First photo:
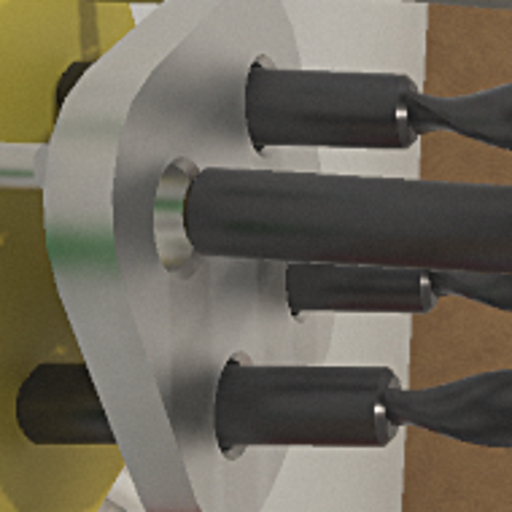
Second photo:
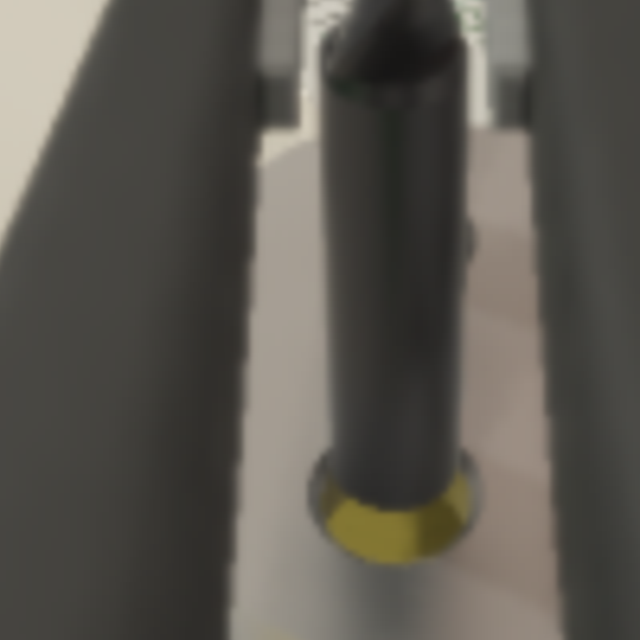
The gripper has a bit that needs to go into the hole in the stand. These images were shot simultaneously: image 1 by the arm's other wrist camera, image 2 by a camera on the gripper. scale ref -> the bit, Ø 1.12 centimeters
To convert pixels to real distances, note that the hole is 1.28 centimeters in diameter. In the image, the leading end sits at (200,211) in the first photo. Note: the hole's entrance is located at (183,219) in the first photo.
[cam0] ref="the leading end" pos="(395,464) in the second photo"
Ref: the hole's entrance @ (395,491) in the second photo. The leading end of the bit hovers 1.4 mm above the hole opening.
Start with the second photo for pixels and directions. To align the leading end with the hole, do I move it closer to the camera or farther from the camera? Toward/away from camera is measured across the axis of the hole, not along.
Closer
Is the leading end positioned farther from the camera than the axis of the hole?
Yes
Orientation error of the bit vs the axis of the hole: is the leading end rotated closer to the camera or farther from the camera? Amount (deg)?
Farther, 3°
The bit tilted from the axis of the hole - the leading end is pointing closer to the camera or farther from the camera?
Farther
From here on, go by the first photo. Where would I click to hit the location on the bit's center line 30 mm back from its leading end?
(447,226)
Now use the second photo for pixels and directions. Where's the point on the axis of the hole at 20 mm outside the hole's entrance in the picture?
(394,323)
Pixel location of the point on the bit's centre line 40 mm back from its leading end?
(393,120)
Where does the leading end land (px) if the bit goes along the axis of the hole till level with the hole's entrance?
(395,475)
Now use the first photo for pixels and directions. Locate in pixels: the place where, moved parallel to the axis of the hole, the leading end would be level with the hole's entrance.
(188,211)
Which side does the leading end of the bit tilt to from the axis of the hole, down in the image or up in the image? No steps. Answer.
Up
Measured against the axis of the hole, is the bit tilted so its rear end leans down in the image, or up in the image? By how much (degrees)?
Down, 2°
